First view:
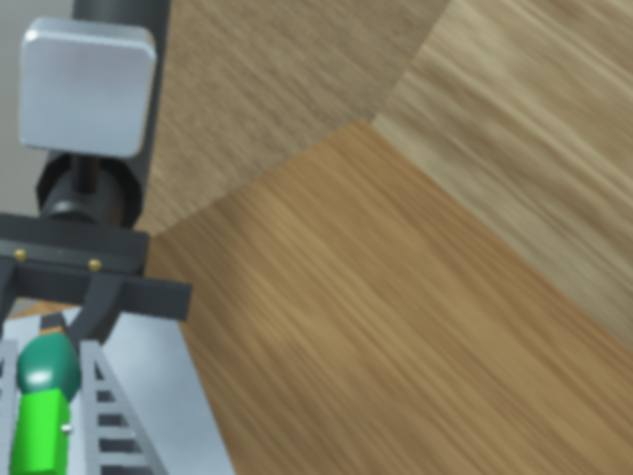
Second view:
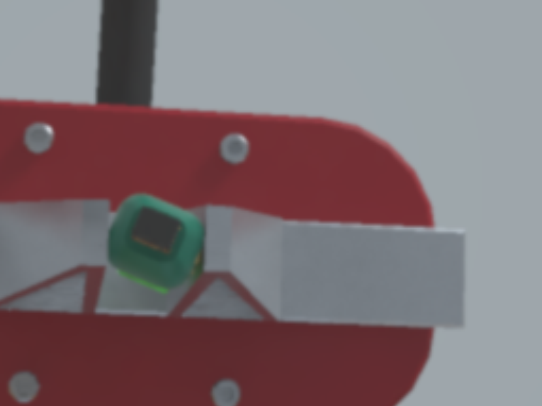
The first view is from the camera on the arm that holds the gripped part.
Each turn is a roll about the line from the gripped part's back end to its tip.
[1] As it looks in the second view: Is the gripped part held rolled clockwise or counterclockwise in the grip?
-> clockwise

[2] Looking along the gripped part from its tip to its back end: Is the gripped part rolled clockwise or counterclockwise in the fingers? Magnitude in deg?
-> clockwise, 21 deg

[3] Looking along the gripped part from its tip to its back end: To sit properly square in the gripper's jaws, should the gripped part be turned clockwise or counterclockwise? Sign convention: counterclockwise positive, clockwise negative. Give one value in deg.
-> +21

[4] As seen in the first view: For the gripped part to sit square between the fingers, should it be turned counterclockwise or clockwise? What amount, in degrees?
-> clockwise, 21 deg
